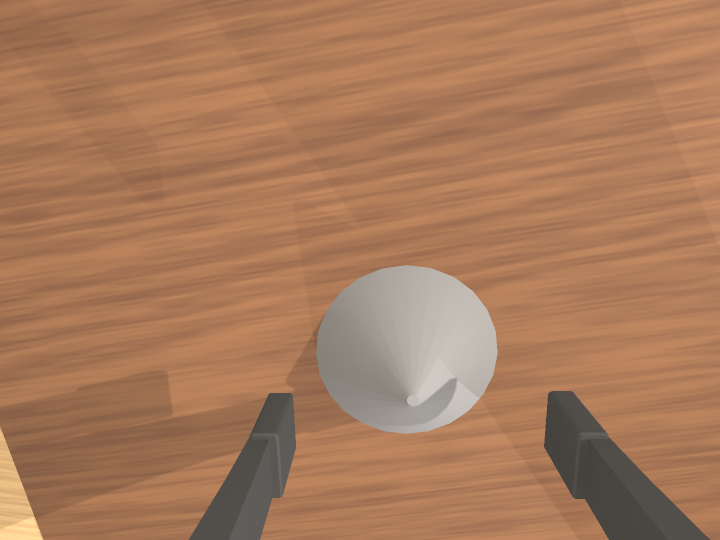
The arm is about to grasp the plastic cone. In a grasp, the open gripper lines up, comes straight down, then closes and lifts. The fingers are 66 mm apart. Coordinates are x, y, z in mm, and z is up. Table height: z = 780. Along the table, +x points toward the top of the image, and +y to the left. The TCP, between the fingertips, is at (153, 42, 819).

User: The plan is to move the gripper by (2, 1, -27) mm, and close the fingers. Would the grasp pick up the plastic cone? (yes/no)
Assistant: no

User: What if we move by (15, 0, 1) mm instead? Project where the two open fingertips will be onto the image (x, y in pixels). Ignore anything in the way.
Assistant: (292, 371) and (551, 369)

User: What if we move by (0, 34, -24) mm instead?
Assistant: (200, 377) and (408, 376)

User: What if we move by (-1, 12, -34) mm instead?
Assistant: (277, 366) and (474, 364)
